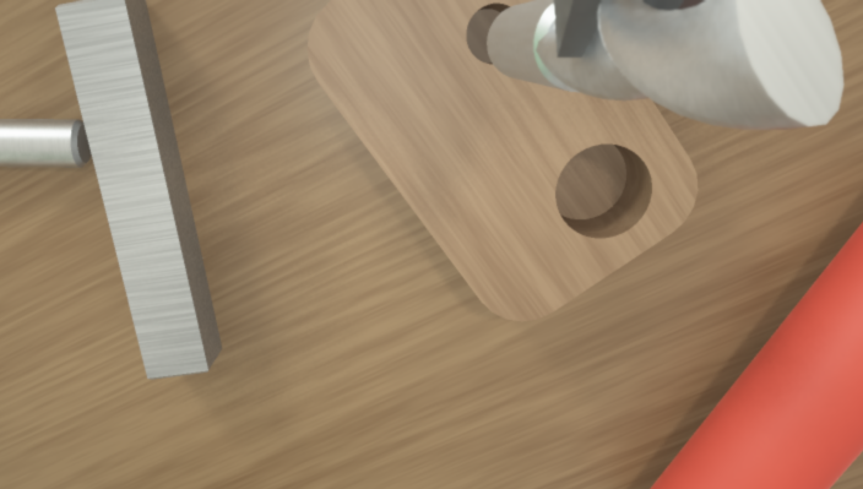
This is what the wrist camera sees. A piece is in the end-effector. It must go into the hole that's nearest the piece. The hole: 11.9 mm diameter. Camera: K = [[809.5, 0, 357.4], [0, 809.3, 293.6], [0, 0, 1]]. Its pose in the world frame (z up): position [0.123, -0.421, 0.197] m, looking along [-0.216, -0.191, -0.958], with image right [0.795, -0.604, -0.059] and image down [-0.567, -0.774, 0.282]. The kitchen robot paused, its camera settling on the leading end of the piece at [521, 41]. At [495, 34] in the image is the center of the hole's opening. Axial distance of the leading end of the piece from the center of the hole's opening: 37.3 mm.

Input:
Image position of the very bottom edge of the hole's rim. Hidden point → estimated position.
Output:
[494, 64]
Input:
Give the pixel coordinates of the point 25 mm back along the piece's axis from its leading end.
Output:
[558, 42]
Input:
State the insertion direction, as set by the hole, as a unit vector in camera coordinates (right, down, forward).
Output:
[0.06, -0.28, 0.96]
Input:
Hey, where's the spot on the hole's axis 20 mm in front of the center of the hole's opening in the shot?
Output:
[507, 31]
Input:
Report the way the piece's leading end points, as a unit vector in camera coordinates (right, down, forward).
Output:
[0.00, -0.30, 0.95]
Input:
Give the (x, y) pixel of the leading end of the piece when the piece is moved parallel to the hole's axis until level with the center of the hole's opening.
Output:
[496, 44]
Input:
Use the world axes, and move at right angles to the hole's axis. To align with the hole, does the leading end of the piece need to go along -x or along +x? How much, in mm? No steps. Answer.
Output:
1.0 mm +x
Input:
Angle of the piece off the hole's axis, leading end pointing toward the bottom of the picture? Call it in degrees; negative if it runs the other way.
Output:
-1
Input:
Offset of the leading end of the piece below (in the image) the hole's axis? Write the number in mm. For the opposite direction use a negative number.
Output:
2.1
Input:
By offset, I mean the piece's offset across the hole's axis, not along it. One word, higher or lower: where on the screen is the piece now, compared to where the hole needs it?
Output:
lower
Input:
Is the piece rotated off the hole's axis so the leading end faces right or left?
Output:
Left
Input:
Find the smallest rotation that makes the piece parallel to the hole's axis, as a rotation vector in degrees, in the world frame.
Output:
[-3, -2, 0]
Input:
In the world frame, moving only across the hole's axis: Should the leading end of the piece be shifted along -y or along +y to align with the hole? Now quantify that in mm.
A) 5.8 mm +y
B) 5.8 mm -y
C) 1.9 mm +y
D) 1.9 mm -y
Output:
C
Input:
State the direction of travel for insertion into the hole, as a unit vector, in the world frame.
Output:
[0.00, 0.00, -1.00]
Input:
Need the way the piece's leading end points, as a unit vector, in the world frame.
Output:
[-0.04, 0.05, -1.00]
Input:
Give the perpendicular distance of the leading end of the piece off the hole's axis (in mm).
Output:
2.1
